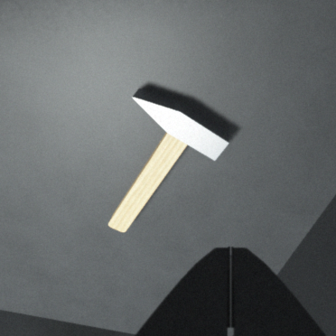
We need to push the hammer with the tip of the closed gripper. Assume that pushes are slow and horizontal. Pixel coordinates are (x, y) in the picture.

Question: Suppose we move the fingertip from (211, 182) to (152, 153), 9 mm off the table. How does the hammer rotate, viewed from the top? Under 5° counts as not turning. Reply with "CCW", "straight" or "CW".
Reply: CW
